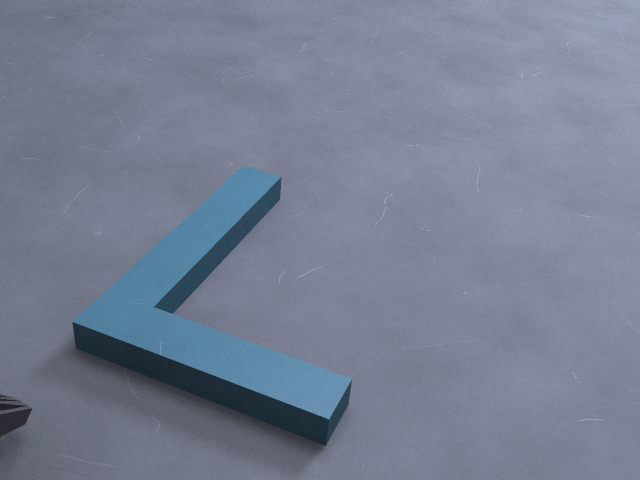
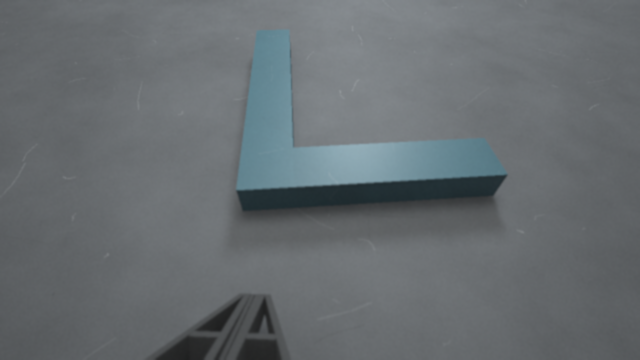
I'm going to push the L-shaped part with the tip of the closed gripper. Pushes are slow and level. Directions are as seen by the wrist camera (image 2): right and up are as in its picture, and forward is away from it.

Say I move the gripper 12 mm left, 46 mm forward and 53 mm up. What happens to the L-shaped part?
It slides, and turns clockwise by about 15° (seen from above).

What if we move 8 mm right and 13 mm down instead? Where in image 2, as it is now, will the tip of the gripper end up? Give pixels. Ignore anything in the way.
[280, 344]

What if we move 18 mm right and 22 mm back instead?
[306, 338]
